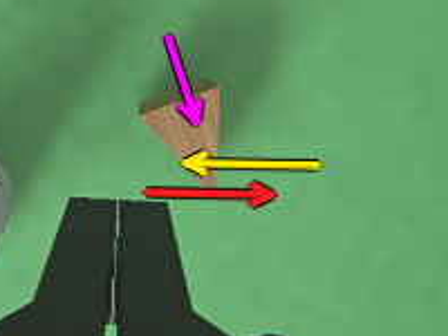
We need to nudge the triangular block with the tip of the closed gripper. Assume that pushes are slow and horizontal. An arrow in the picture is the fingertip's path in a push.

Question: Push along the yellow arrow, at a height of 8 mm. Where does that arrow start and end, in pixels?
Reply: From [317, 165] to [186, 162]

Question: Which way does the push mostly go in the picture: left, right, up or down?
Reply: left

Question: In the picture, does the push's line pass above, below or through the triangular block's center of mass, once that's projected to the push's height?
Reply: Below it

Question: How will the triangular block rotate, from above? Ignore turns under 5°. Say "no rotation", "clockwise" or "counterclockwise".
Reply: clockwise
